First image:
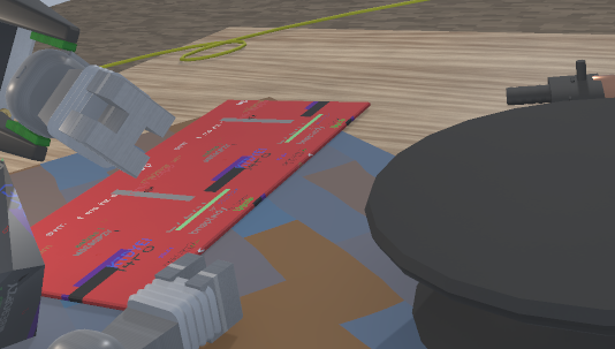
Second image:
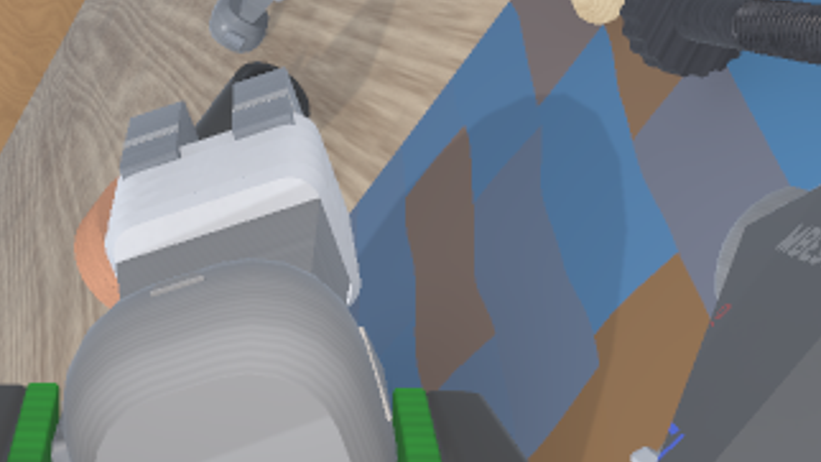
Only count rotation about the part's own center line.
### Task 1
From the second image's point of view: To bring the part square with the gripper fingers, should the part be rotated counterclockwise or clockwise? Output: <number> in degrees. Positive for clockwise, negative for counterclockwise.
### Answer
20
